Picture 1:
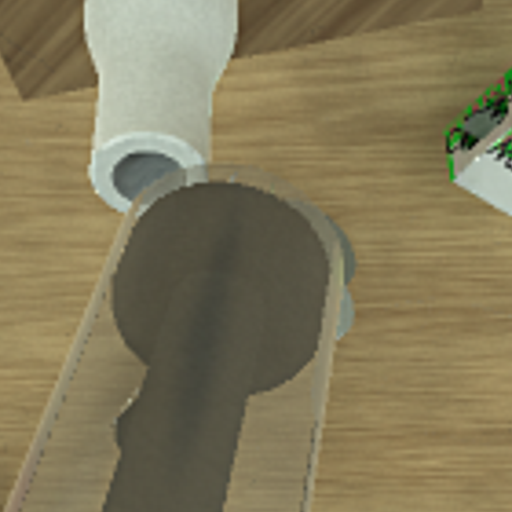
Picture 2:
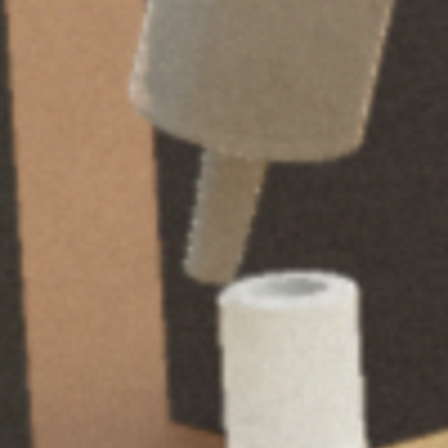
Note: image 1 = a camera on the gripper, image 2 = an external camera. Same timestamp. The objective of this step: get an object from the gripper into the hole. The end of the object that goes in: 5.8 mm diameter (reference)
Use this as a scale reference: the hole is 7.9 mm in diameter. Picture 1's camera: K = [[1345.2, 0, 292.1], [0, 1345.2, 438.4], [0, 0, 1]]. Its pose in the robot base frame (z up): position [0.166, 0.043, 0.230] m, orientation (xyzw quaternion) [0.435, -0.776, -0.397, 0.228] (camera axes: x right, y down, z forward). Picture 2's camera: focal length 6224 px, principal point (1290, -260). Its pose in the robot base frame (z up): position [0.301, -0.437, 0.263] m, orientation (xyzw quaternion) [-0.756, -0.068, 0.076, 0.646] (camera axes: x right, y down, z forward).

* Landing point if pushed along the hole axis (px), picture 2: (212, 315)
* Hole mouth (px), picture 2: (287, 288)
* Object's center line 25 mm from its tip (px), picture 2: (265, 25)
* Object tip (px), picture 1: (251, 185)
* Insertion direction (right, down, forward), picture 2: [0.03, 0.99, 0.15]
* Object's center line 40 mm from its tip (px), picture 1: (186, 424)
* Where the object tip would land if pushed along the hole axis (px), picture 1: (251, 158)
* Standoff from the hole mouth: 4 mm
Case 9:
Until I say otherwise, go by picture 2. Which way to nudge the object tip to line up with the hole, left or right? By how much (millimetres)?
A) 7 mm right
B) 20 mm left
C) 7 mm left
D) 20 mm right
A
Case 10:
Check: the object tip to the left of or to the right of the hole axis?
Left
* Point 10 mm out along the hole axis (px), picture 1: (144, 247)
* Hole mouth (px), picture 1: (149, 179)
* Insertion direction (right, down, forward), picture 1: [-0.01, -0.81, 0.58]
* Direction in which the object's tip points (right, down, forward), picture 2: [-0.25, 0.94, 0.24]
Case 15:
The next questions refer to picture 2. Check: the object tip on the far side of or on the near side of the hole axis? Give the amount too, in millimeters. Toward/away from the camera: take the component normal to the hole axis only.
Near side, 9 mm
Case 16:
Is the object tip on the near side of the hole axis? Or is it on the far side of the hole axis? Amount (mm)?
Near side, 9 mm
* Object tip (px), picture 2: (210, 273)
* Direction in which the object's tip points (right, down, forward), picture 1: [0.11, -0.63, 0.77]
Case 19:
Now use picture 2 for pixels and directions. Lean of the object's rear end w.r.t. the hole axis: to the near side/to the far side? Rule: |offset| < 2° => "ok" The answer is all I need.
Near side
